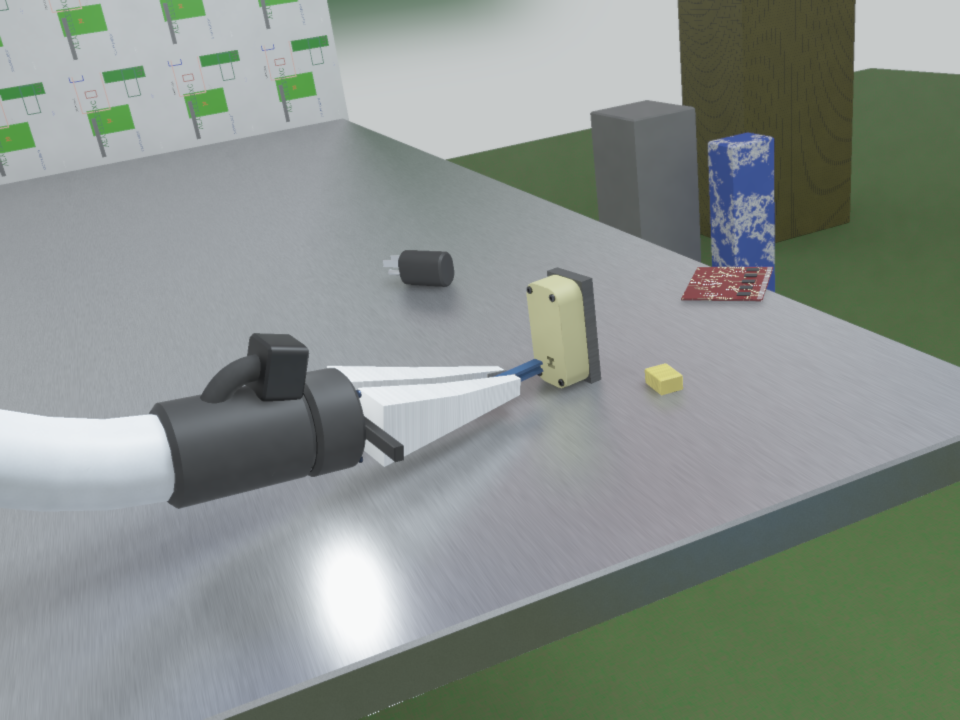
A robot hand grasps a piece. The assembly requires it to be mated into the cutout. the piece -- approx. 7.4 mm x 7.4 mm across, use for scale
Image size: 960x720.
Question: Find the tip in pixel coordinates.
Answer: (539, 365)

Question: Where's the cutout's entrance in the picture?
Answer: (550, 362)

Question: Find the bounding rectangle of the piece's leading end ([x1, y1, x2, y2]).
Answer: [535, 358, 543, 371]

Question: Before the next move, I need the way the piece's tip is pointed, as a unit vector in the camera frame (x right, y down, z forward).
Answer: [0.76, -0.32, 0.57]

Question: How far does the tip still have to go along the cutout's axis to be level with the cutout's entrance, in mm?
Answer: 8.9 mm

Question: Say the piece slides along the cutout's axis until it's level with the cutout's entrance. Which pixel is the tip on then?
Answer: (549, 360)

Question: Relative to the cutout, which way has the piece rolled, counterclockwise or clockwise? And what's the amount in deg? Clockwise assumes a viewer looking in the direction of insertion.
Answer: Unclear from this view: somewhere between 36 degrees clockwise and 4 degrees counterclockwise. A closer look or another angle would help.

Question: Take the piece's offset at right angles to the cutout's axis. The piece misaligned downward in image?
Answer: No

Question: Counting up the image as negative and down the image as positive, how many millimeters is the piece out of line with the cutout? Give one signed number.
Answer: -1.3 mm

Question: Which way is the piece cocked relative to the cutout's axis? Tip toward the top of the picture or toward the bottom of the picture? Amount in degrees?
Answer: 2 degrees up

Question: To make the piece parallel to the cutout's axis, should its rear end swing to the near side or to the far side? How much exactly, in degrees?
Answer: 7 degrees to the far side

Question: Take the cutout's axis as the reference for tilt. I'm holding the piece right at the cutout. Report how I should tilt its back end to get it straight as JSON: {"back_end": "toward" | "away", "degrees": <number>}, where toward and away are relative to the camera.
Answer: {"back_end": "away", "degrees": 7}

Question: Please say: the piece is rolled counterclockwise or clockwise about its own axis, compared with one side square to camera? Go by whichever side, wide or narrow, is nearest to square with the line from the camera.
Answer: Clockwise
